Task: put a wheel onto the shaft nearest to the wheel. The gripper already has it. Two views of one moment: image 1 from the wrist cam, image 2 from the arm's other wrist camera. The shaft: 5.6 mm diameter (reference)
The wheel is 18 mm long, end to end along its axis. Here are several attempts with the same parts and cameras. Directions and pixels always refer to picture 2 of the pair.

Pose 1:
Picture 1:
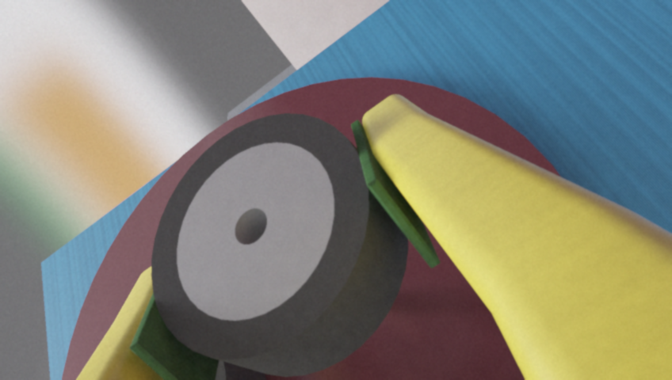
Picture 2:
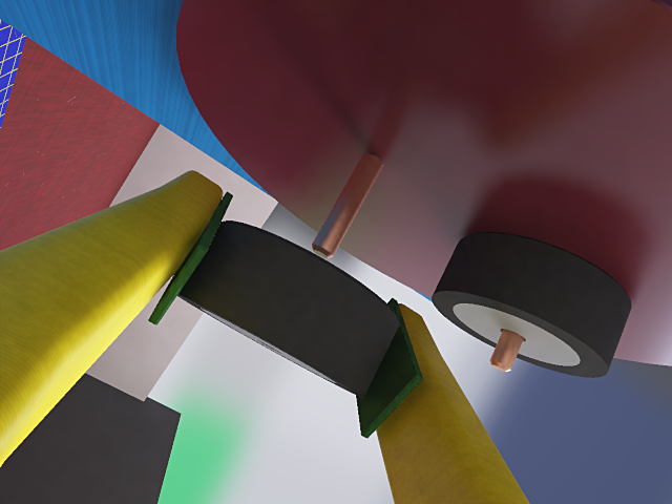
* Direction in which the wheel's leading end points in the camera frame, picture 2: [0.47, -0.85, 0.25]

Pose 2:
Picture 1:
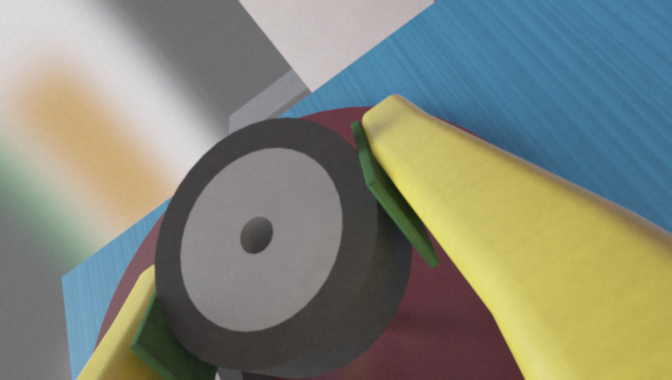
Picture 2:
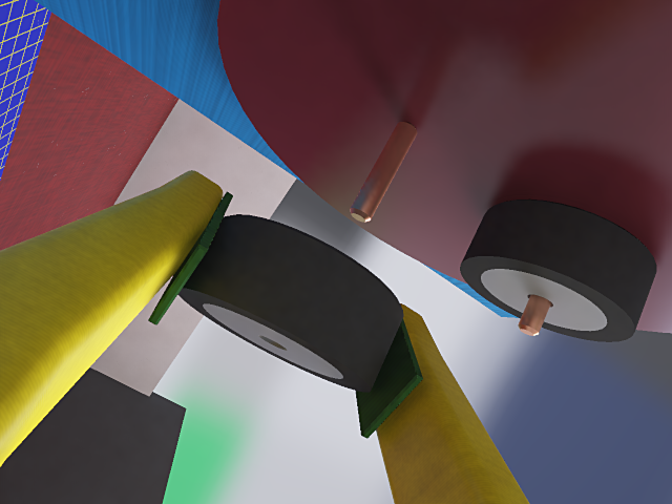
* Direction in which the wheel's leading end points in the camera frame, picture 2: [0.43, -0.84, 0.33]

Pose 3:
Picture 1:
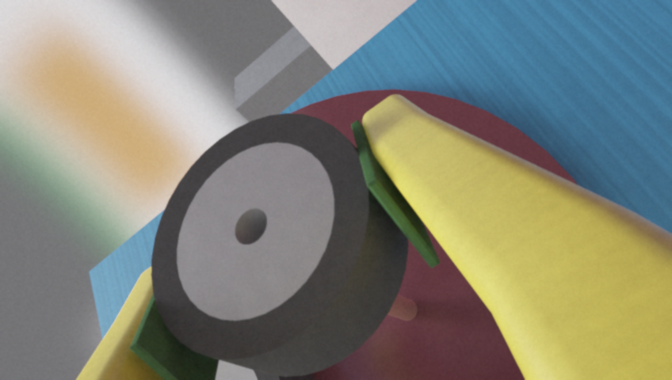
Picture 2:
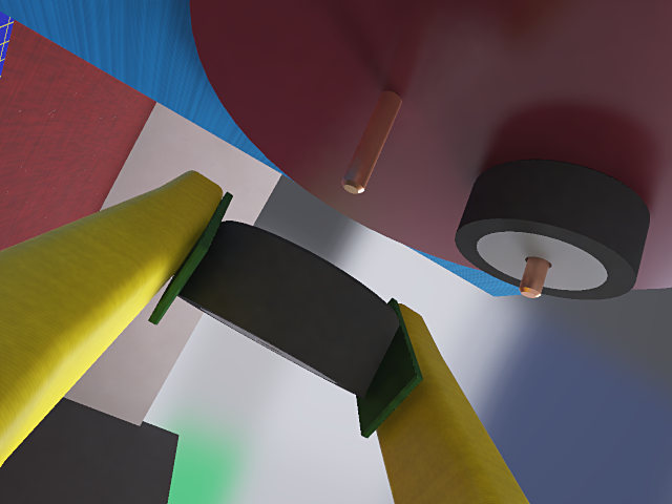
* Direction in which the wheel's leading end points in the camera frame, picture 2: [0.47, -0.85, 0.25]

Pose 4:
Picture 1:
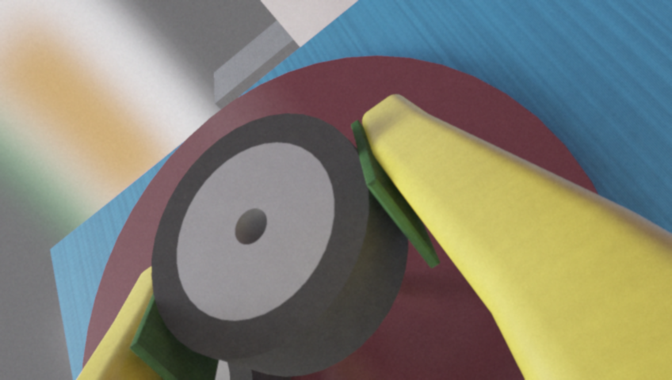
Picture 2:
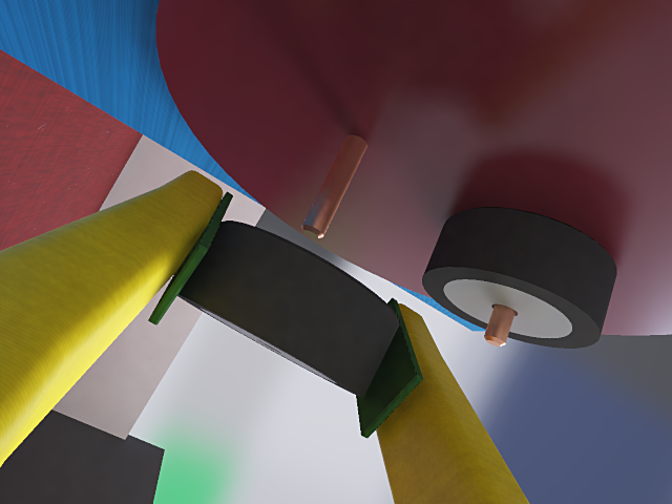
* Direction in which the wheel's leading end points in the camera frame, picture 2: [0.47, -0.85, 0.25]
